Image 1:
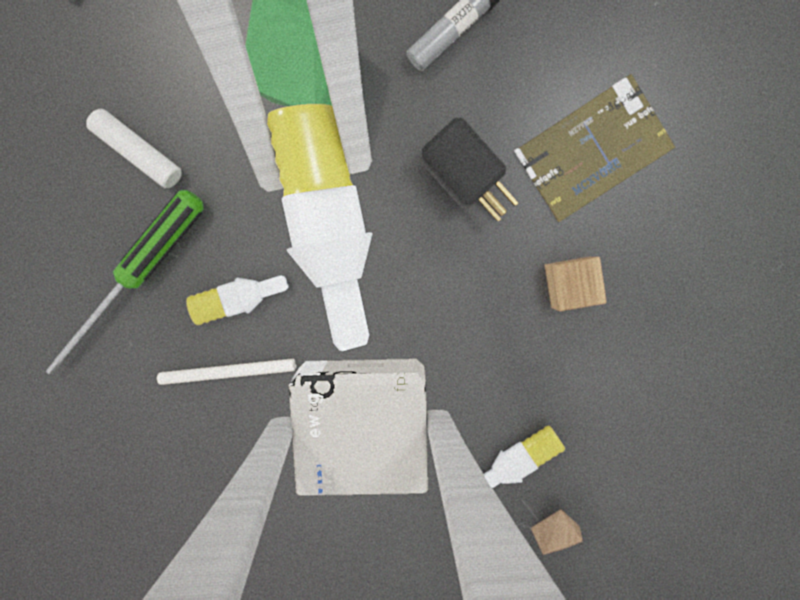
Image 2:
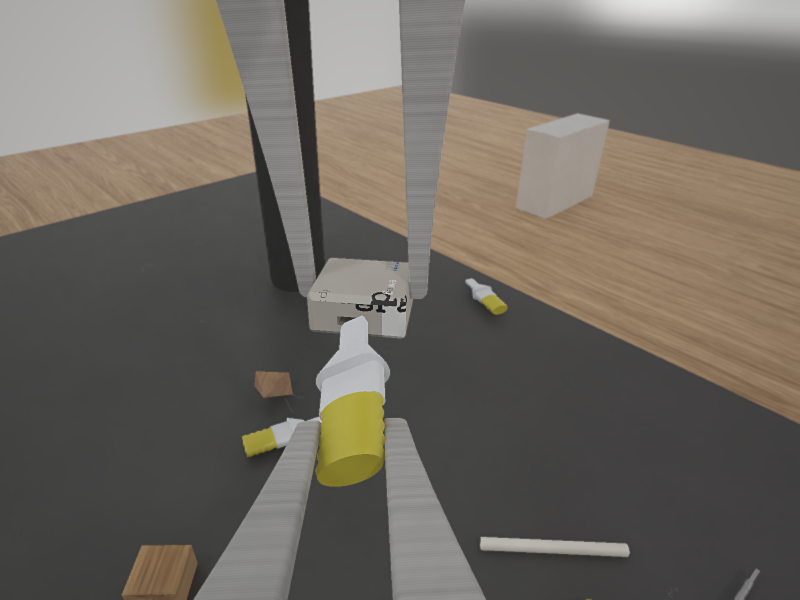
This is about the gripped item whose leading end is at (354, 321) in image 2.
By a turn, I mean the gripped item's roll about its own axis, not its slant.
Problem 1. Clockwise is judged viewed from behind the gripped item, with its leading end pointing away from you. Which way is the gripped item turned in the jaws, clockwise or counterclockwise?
Counterclockwise

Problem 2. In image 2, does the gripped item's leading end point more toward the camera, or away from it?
Away

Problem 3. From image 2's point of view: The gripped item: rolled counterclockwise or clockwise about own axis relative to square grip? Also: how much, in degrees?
Counterclockwise, 26 degrees

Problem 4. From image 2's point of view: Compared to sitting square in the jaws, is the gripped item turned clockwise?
No
